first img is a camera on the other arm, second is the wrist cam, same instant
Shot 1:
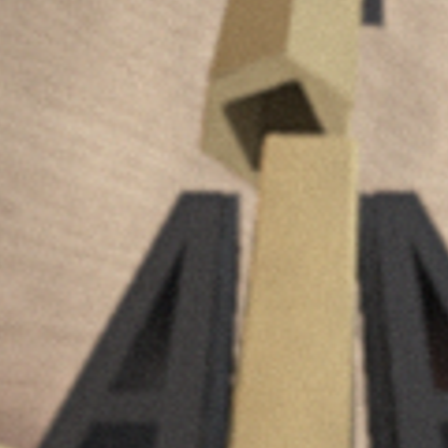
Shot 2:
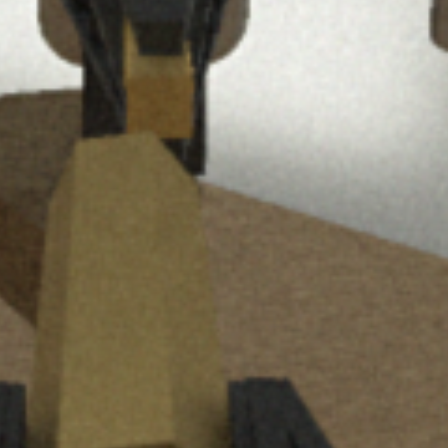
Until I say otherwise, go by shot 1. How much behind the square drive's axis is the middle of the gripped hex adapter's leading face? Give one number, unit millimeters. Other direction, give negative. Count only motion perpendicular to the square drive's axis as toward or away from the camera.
+4

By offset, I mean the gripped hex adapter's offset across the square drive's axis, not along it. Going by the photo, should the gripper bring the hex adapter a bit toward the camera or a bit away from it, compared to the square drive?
A bit toward the camera, 4 mm.

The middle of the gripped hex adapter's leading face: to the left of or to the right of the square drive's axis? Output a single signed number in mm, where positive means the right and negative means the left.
-3

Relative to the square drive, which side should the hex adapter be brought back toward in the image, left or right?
Right

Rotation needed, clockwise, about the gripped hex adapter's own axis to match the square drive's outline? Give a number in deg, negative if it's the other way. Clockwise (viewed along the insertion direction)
-22.9

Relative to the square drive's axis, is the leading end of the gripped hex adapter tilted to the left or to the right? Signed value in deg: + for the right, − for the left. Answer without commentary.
-1.2
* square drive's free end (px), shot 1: (311, 176)
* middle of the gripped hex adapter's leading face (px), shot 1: (276, 126)
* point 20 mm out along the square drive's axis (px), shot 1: (320, 33)
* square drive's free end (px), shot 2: (159, 107)
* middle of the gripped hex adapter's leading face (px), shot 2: (123, 194)
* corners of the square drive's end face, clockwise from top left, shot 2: (126, 77), (193, 76), (192, 138), (126, 138)
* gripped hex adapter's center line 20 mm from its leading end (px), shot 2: (125, 311)
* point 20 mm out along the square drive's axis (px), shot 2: (167, 204)
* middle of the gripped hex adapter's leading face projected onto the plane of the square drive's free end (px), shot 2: (122, 139)
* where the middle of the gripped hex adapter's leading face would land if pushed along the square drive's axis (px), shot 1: (265, 219)
